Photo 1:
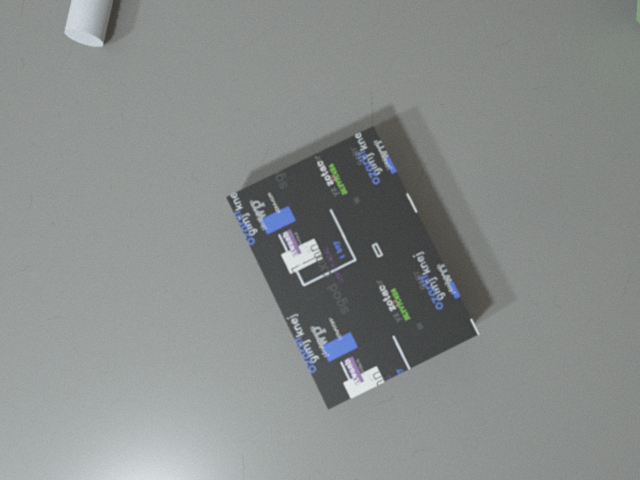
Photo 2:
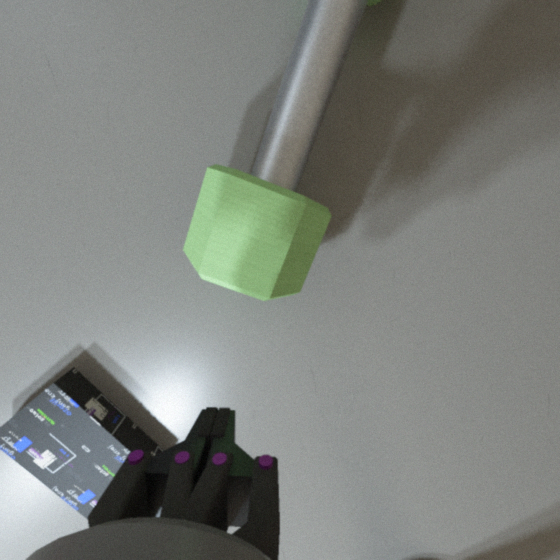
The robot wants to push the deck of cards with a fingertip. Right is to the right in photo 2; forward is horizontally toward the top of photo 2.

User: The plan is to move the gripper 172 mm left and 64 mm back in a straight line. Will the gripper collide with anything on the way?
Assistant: No.
